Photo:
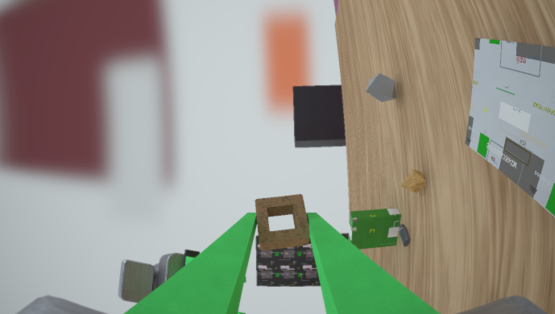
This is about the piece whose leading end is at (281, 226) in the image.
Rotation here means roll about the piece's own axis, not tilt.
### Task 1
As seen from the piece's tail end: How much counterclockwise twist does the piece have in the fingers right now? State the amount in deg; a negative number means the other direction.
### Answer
7.5
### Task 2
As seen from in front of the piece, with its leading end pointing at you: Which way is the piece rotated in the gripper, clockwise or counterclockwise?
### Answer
clockwise
